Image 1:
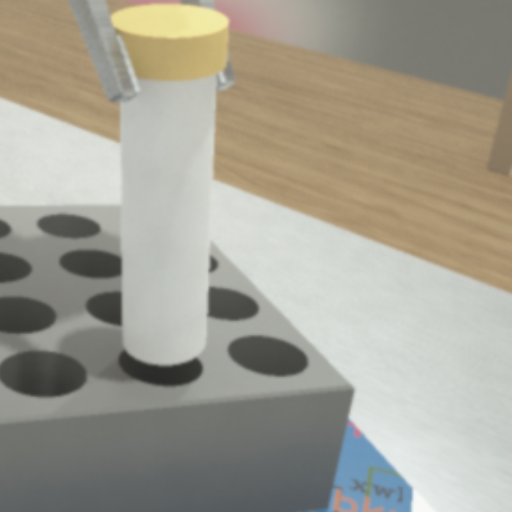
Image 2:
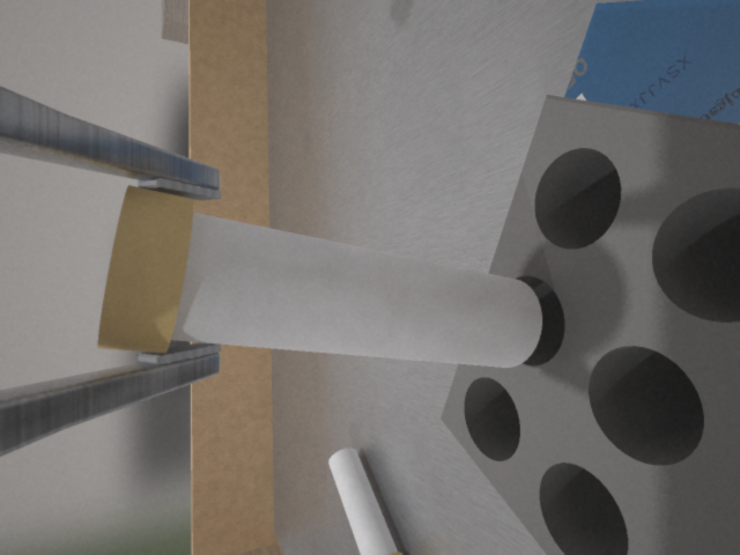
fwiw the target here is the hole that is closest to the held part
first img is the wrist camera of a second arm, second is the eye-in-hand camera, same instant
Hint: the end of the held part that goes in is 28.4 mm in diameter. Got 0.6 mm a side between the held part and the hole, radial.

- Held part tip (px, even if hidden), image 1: x=164, y=342
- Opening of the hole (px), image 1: x=160, y=363
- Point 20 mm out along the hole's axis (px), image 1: x=167, y=311
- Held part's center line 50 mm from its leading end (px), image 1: x=166, y=211
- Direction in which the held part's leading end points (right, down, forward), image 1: [-0.02, 0.88, 0.47]
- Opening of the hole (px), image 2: x=527, y=320
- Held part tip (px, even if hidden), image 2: x=508, y=322
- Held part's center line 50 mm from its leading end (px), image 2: x=372, y=303
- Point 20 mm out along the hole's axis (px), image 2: x=480, y=323
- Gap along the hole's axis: 8.2 mm
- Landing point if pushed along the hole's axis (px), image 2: x=527, y=321
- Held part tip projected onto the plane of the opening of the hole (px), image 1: x=161, y=363

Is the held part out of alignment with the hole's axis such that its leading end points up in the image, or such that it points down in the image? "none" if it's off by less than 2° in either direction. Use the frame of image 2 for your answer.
Down

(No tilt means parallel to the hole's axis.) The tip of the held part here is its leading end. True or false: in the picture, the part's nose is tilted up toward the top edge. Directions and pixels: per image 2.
False
